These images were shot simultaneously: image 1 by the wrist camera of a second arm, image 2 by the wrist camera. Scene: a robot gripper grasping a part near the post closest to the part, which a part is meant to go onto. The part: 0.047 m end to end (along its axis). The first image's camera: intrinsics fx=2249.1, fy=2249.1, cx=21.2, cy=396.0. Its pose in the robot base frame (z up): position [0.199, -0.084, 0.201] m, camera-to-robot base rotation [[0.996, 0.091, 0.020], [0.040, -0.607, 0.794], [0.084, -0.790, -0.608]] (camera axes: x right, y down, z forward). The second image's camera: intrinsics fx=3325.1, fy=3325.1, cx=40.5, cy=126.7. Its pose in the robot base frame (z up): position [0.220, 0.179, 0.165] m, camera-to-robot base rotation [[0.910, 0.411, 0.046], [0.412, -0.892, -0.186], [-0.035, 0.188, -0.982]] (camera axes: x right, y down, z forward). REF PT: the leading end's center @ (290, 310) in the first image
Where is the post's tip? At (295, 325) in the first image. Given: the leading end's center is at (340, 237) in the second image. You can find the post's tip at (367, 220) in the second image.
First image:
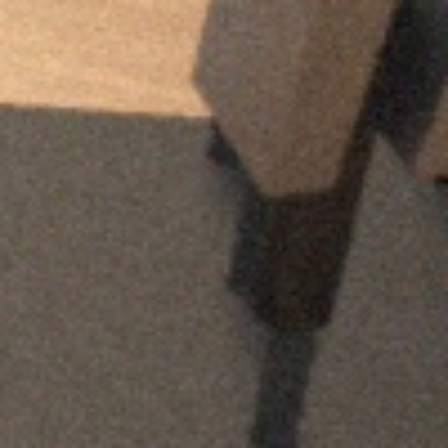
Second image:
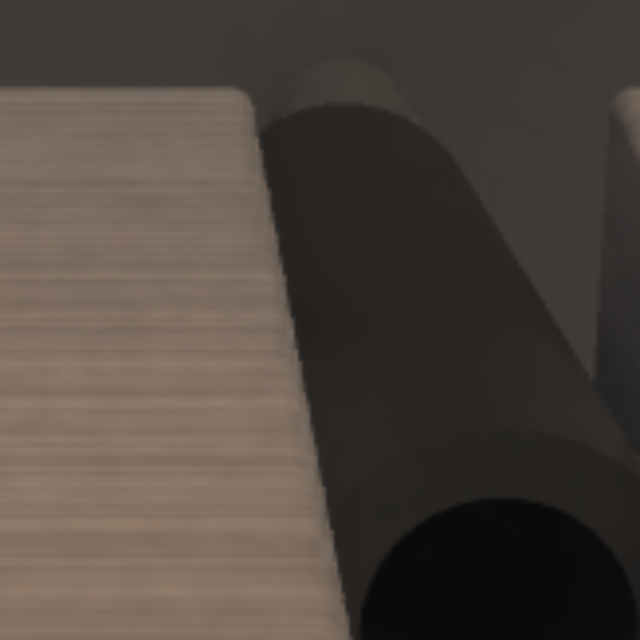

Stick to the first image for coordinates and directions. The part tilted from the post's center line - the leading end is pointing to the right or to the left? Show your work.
Leading end at (290, 310)
10 mm back along its center line: (305, 245)
If it were straight, that would be at (302, 246)
The difference has a component of 2.4 px to the right
At about 7.91 px/mm, that's 2.4 / 7.91 = 0.3 mm
Its back end leans asin(0.3 / 10) = 2° that way, so its leading end points to the left
Answer: left
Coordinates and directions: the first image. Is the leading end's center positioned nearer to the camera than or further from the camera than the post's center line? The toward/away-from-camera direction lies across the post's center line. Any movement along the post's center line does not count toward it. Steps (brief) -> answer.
The first image: leading end at (290, 310), post at (295, 325)
The second image: leading end at (340, 237), post at (367, 220)
Let g be the gap along the axis, d the offset away from the first image's camera, and s the offset to the right in the first image
s ≈ -1.0 mm
In the first image it looks 1.8 mm out along the axis: 0.82 g + 0.57 d = 1.8
In the second image it looks 0.4 mm out along the axis: 0.22 g - 0.62 d + 0.75 s = 0.4
Solving: g = 2.8 mm, d = -0.9 mm
Answer: nearer
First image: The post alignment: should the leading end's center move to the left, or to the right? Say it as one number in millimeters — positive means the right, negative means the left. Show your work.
Leading end at (290, 310), post at (295, 325)
Gap along the axis ≈ 2.8 mm
Pushed straight on, it lands at (287, 327)
Its miss has a component of 7.6 px to the left
Scale that way ≈ 7.7 px/mm
Offset = 7.6 / 7.7 = 1.0 mm
Answer: +1.0
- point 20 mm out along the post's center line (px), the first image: (320, 196)
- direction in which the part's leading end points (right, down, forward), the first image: [-0.12, 0.79, 0.60]
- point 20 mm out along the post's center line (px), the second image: (402, 344)
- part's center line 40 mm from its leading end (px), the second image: (467, 552)
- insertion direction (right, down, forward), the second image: [0.04, -0.19, 0.98]
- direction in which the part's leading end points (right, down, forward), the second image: [0.00, -0.19, 0.98]
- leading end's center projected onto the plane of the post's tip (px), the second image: (337, 222)
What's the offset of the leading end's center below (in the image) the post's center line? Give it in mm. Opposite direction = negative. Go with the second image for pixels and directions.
+0.1
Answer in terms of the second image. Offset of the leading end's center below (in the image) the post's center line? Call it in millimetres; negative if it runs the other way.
+0.1
